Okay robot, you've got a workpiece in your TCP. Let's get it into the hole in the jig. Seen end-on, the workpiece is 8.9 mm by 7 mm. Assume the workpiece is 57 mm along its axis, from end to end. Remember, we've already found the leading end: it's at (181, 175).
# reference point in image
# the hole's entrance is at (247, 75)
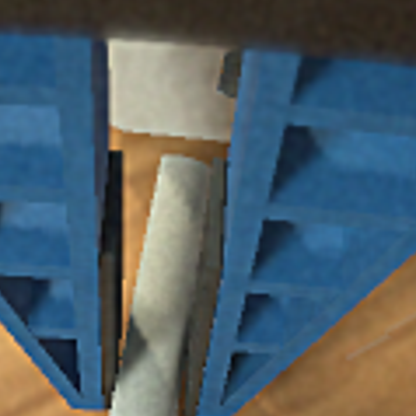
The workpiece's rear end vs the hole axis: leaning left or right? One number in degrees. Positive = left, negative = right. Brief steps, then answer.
Leading end at (181, 175)
30 mm back along its center line: (137, 405)
If it were straight, that would be at (165, 406)
The difference has a component of 28.6 px left
At about 9.04 px/mm, that's 28.6 / 9.04 = 3.2 mm
Its rear end leans asin(3.2 / 30) = 6° that way, so its leading end points right
Answer: +6
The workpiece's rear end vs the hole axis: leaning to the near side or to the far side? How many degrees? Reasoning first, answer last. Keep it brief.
If it were straight, the workpiece would be seen about 58° from end-on
It's seen about 59° from end-on
Its rear end leans 59 - 58 = 1° to the far side, so its leading end points to the near side
Answer: Far side, 1 degree
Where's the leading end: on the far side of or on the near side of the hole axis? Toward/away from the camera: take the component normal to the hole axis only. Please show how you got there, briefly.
Leading end at (181, 175), hole at (247, 75)
Gap along the axis ≈ 9.8 mm
Pushed straight in, it lands at (185, 109)
Its miss has a component of 37.9 px to the far side
Scale that way ≈ 4.79 px/mm
Offset = 37.9 / 4.79 = 7.9 mm
Answer: Far side
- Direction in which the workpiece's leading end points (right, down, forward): [0.18, -0.95, 0.26]
